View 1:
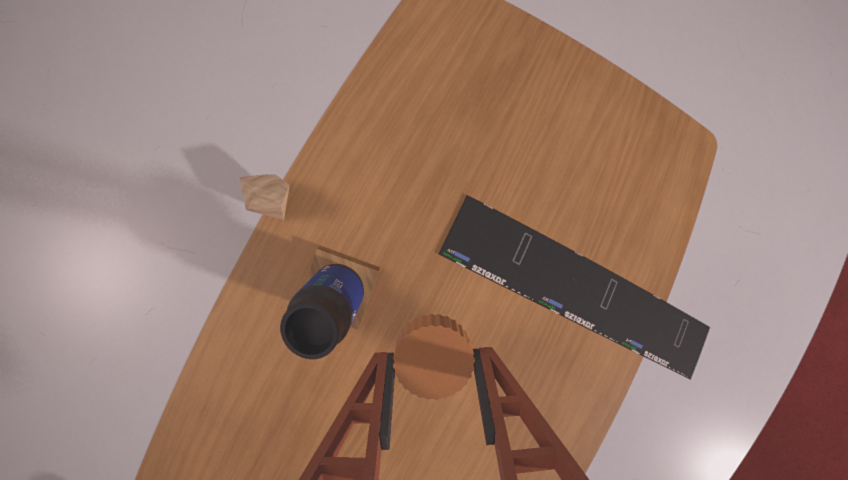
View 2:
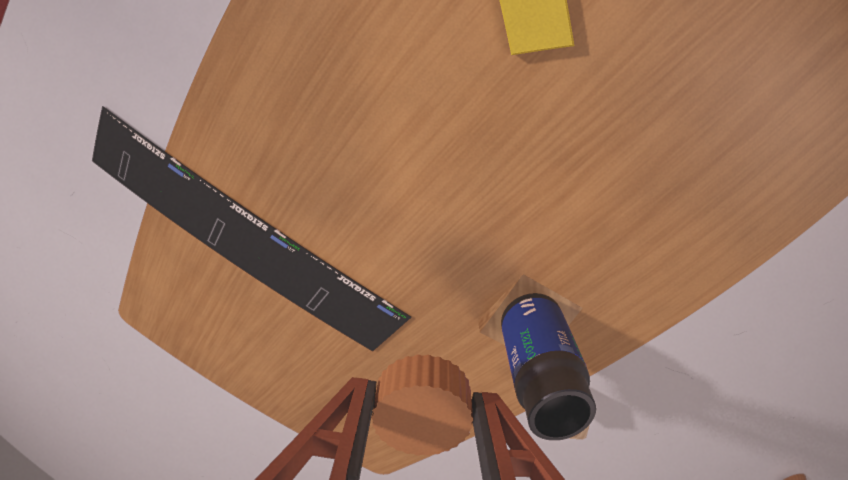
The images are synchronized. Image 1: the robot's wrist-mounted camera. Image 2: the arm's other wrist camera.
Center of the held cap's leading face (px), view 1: (433, 349)
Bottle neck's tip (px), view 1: (308, 331)
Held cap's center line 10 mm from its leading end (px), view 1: (433, 361)
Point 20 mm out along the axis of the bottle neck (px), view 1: (293, 354)
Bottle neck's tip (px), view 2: (562, 417)
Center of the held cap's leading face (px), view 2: (423, 391)
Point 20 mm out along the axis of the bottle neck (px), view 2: (577, 467)
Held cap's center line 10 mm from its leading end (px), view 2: (422, 417)
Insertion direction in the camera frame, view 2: [0.02, -0.37, 0.93]
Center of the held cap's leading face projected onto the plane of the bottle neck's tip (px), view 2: (423, 387)
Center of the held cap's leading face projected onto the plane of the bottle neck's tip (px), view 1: (433, 347)
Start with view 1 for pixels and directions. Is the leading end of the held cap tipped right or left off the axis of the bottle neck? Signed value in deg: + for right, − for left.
0
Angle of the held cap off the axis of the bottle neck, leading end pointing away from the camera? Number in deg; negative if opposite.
1
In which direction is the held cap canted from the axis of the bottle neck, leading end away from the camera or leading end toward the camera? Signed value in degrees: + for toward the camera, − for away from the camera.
-1
